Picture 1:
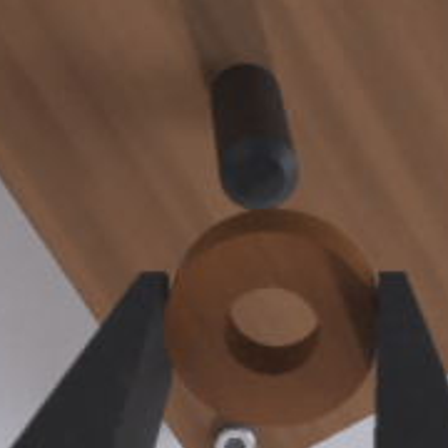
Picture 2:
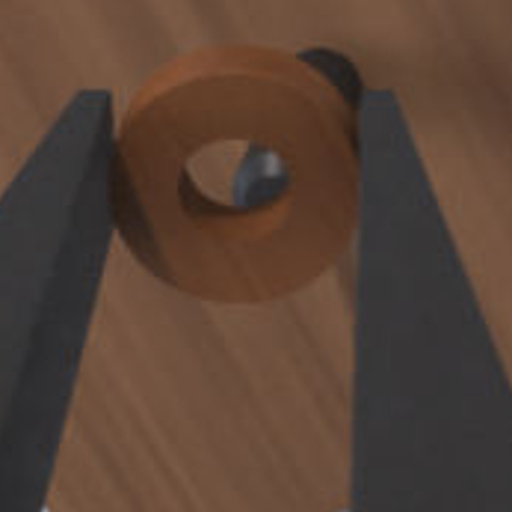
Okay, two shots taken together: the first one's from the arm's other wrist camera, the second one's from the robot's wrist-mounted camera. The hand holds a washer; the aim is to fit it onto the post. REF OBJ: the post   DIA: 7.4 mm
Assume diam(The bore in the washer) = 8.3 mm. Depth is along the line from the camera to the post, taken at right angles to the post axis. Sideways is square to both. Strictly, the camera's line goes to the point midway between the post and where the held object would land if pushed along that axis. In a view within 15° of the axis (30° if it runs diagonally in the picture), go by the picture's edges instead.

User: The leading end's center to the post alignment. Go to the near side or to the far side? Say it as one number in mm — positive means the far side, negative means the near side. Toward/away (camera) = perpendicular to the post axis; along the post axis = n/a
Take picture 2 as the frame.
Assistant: 7.4
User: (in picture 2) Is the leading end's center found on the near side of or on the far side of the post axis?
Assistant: Near side
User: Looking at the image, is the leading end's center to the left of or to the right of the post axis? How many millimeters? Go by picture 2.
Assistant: Left, 3.7 mm
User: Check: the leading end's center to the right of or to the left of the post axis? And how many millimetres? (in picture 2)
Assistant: Left, 3.7 mm
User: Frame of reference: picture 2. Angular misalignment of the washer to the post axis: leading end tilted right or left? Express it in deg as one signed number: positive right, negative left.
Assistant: -7.2
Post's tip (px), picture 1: [260, 178]
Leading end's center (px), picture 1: [275, 303]
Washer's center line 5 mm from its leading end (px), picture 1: [272, 327]
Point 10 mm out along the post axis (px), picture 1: [267, 219]
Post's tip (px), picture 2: [272, 201]
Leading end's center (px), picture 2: [240, 156]
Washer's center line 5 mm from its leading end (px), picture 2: [235, 186]
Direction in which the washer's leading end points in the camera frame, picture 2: [0.00, -0.39, 0.92]
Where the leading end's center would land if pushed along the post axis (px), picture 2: [263, 106]
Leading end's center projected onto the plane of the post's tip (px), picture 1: [268, 261]
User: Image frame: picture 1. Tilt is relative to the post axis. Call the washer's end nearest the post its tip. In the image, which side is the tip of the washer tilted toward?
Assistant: Right
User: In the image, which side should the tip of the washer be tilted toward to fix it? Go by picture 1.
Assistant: Left
